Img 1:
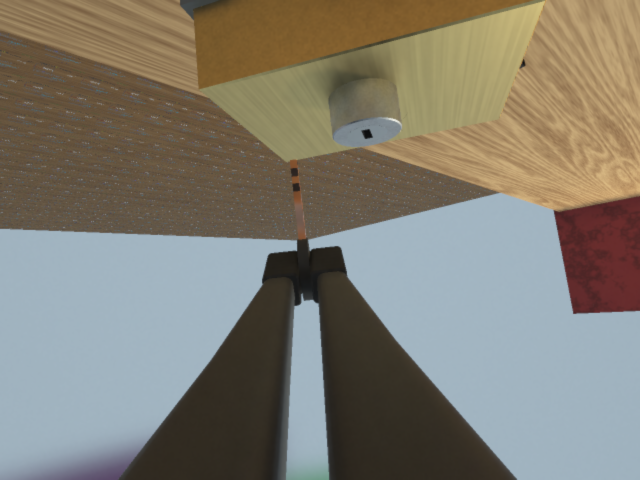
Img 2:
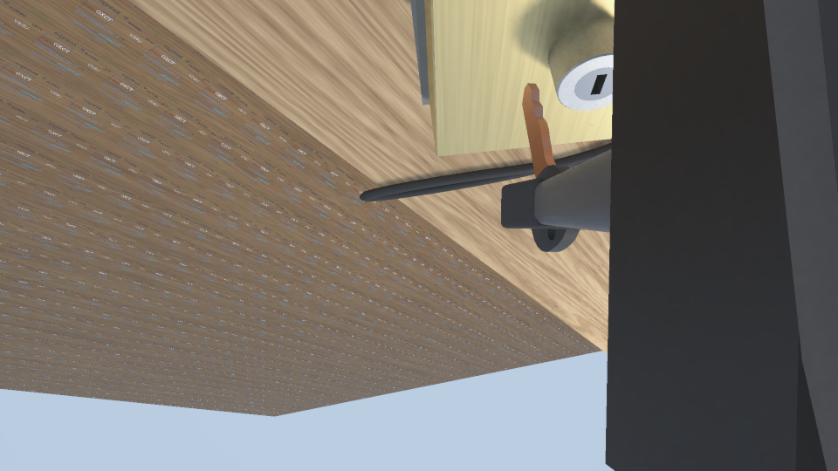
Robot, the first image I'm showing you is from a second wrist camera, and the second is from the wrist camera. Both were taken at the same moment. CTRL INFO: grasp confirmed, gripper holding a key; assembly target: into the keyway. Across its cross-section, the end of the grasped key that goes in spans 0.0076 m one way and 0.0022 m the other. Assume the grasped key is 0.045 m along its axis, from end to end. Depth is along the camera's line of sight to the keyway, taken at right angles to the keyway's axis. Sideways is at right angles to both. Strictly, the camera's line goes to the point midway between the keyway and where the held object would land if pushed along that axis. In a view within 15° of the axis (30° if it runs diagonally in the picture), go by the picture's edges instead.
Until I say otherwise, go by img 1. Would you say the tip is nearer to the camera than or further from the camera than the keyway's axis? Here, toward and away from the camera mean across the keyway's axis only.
Nearer
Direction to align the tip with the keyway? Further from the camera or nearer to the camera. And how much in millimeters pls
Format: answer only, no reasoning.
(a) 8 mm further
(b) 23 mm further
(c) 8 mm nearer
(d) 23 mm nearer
a
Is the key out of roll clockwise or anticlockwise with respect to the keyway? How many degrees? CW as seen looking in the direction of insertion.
15 deg clockwise
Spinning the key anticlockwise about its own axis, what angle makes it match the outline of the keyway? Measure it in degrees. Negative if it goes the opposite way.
+15
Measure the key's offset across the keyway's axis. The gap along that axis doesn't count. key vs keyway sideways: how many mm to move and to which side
25 mm, right
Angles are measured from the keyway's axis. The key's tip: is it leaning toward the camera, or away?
toward
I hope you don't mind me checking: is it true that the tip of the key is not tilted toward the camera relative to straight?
No
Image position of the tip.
[293, 160]
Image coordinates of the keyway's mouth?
[367, 134]
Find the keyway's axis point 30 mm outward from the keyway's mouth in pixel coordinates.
[378, 220]
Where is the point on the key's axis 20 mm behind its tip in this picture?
[300, 222]
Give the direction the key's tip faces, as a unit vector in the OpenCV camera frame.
[-0.12, -0.99, 0.06]
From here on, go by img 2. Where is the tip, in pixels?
[530, 86]
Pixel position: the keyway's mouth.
[598, 84]
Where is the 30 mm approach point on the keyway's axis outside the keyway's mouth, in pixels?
[625, 172]
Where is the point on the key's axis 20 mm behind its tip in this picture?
[542, 153]
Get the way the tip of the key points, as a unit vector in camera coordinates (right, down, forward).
[-0.08, -0.93, 0.37]
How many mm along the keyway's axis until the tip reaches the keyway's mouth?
9 mm
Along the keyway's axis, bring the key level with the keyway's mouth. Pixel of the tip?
[524, 60]
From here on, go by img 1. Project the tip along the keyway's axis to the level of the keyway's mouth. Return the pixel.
[290, 134]
